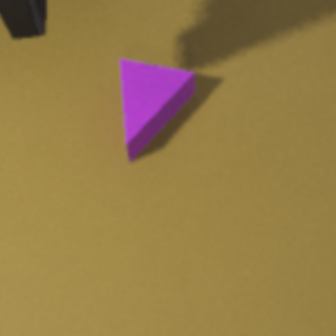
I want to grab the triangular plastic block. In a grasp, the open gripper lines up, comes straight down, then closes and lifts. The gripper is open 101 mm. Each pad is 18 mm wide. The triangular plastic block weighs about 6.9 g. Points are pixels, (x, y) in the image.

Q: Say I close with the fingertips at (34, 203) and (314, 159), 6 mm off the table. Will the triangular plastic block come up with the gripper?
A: No.
